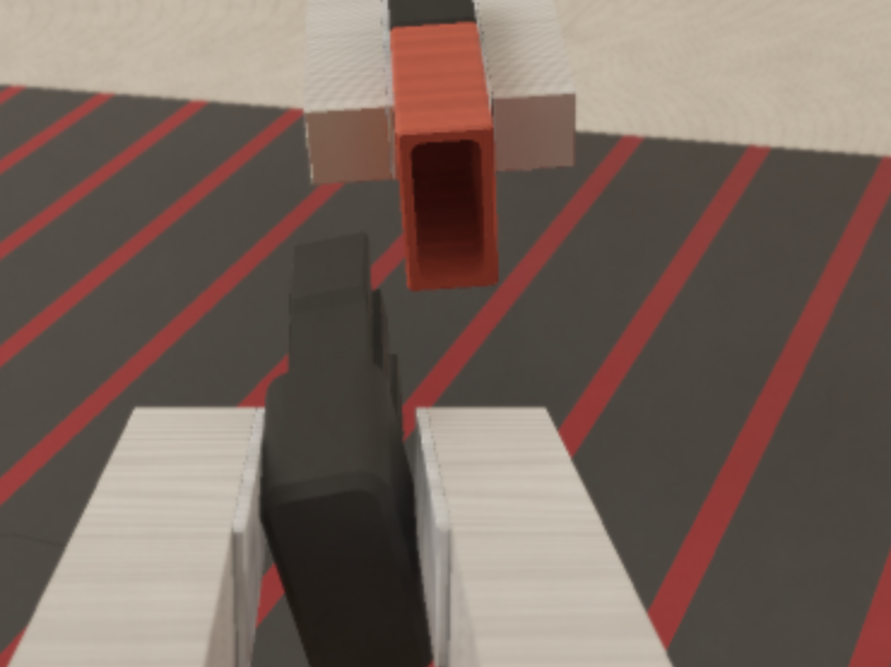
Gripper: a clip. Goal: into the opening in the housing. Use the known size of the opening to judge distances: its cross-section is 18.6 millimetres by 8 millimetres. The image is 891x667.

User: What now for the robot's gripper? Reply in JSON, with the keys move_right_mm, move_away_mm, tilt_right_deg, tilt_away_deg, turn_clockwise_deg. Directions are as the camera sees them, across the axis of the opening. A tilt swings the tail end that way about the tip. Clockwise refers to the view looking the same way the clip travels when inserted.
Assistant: {"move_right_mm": 11.6, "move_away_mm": 6.2, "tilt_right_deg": 0, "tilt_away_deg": 3, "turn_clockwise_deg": 8}

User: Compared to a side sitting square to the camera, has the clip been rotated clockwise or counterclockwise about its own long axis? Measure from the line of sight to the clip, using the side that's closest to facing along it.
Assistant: Counterclockwise

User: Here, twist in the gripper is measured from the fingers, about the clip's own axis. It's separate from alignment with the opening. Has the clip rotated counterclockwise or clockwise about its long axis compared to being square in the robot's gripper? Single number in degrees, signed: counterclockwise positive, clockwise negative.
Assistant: 13

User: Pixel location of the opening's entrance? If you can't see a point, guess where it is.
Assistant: [449, 212]

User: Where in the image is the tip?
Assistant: [347, 308]

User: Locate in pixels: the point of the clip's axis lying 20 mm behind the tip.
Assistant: [348, 421]

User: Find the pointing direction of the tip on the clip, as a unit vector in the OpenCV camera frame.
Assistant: [-0.05, -0.61, 0.79]

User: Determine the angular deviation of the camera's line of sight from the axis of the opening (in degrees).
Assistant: 31

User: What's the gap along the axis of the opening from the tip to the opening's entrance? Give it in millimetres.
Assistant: 27.9 mm

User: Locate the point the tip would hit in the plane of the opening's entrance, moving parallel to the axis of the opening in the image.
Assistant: [346, 171]
